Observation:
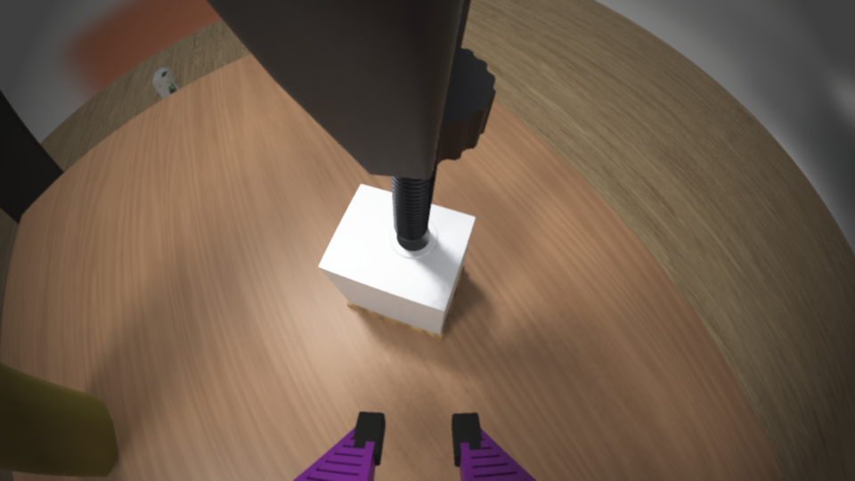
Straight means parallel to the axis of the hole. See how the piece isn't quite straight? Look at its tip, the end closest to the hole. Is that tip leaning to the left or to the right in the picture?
Left
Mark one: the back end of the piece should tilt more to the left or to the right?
left
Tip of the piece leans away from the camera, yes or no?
Yes
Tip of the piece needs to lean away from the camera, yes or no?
No
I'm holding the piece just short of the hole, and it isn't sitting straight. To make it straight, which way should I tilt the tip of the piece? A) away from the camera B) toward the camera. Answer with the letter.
B
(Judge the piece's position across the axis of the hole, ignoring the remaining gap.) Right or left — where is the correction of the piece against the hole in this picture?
Right
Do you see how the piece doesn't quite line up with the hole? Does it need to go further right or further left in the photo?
It needs to go further right.
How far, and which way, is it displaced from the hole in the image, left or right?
0.8 mm left
